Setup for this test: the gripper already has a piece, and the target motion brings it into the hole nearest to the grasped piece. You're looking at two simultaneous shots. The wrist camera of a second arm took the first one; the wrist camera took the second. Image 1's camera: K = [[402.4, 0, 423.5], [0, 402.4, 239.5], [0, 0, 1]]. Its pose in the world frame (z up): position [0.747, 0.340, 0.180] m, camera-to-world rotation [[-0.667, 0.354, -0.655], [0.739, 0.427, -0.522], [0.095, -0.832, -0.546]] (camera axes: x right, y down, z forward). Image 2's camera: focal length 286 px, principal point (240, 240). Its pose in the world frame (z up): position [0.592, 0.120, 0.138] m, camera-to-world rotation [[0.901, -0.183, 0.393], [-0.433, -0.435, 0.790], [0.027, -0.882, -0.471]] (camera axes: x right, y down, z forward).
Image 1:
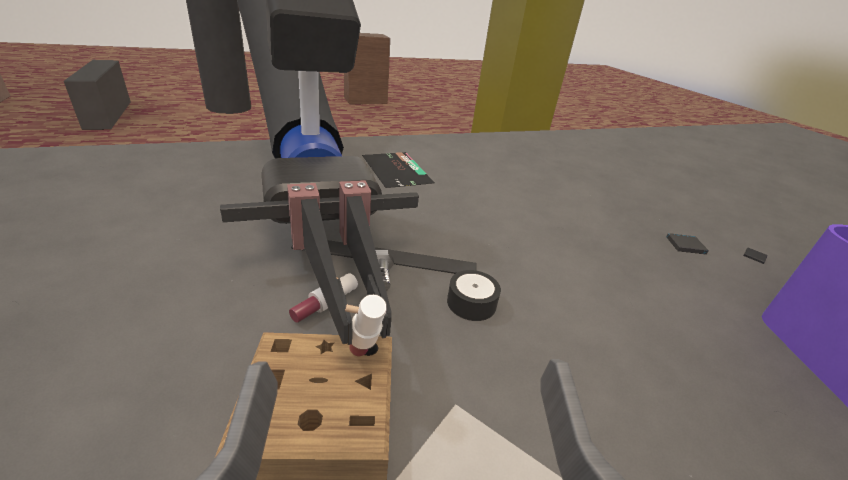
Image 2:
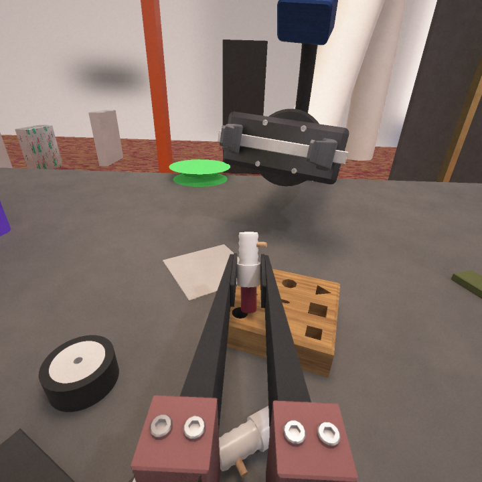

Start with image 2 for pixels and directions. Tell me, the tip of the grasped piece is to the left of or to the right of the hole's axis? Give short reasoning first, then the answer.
Lower end at (248, 310), hole at (240, 312)
Gap along the axis ≈ 2.1 mm
Pushed straight in, it lands at (248, 313)
Its miss has a component of 8.7 px right
Scale that way ≈ 1.68 px/mm
Offset = 8.7 / 1.68 = 5.2 mm
So: Right
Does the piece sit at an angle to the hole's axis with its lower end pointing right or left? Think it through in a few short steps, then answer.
Lower end at (248, 310)
30 mm back along its center line: (248, 260)
If it were straight, that would be at (251, 268)
The difference has a component of 2.5 px left
At about 1.78 px/mm, that's 2.5 / 1.78 = 1.4 mm
Its top leans asin(1.4 / 30) = 3° that way, so its lower end points right
So: Right
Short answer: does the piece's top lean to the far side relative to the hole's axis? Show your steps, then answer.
If it were straight, the piece would be seen about 48° from end-on
It's seen about 70° from end-on
Its top leans 70 - 48 = 22° to the far side, so its lower end points to the near side
So: Yes
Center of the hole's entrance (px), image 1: (368, 348)
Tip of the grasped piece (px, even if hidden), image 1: (358, 347)
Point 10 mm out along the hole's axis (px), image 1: (369, 334)
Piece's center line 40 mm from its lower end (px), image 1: (371, 312)
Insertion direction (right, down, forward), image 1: [-0.10, 0.83, 0.55]
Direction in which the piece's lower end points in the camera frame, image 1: [-0.26, 0.58, 0.77]
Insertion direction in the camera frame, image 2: [-0.03, 0.88, 0.47]
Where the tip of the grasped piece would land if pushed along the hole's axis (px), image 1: (358, 350)
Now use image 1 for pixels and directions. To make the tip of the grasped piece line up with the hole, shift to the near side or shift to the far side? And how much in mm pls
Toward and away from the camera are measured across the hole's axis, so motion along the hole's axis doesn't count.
Far side, 1.2 mm
